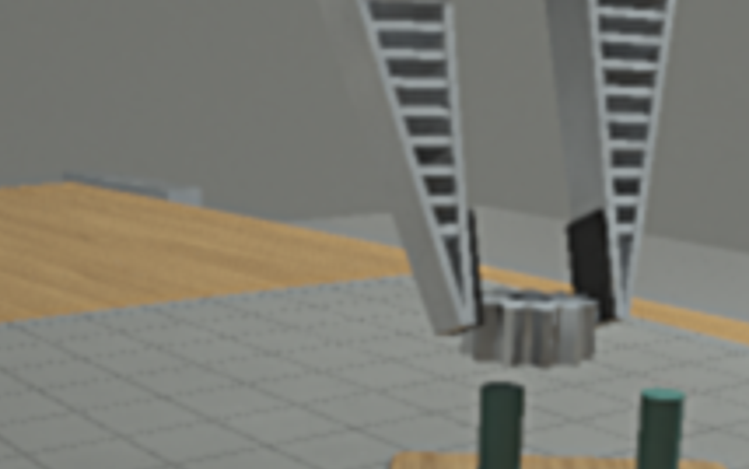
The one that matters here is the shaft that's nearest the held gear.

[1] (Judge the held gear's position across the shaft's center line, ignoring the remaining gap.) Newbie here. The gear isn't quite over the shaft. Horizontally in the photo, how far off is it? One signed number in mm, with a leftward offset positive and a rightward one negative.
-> -5.1 mm

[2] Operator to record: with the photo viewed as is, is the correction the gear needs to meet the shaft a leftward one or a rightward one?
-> Leftward

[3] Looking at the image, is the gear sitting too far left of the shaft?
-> No
